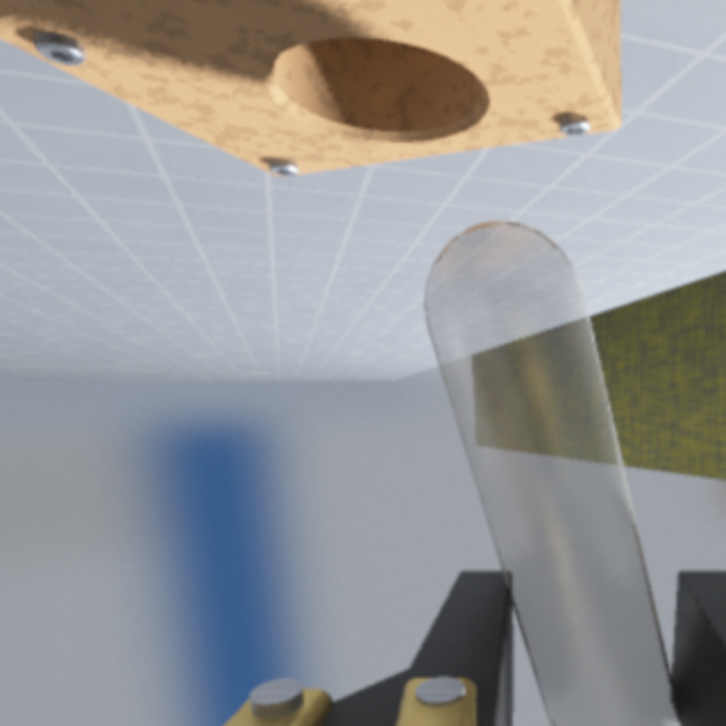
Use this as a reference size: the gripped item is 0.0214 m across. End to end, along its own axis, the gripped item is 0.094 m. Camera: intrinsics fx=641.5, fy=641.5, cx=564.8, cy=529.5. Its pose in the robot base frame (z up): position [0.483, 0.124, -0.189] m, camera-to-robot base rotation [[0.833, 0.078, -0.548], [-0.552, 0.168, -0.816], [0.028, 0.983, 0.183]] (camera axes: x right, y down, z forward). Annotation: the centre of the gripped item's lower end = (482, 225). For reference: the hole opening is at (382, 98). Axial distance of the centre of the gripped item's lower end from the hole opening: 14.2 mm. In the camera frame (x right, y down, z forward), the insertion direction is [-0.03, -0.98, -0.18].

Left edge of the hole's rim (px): (277, 93)
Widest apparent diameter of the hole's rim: 208 px
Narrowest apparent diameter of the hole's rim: 94 px
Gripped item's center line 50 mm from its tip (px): (575, 572)
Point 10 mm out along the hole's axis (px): (388, 187)
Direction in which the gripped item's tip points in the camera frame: [-0.25, -0.92, -0.31]
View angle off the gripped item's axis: 82°
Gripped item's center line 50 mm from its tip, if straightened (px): (500, 598)
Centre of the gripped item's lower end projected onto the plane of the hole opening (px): (476, 103)
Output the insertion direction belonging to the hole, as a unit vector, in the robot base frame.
[0.00, 0.00, -1.00]
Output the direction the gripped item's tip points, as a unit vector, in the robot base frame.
[-0.10, 0.24, -0.97]
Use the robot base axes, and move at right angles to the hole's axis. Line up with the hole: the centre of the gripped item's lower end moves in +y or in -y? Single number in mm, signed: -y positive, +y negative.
-8
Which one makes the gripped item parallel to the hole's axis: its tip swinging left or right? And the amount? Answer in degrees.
Right, 14°
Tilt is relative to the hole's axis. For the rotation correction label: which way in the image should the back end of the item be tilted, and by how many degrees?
Left, 14°
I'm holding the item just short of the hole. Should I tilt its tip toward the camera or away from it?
Away from the camera.
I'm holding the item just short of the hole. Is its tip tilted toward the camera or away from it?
Toward the camera.
